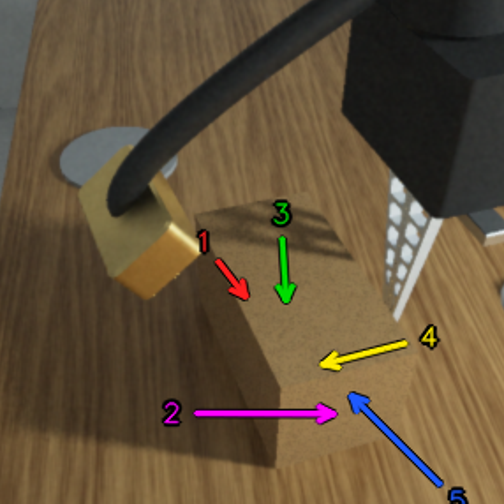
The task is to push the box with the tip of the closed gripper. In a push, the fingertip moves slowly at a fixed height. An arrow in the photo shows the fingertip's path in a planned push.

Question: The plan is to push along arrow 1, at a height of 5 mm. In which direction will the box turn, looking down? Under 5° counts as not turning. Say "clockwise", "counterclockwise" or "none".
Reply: none
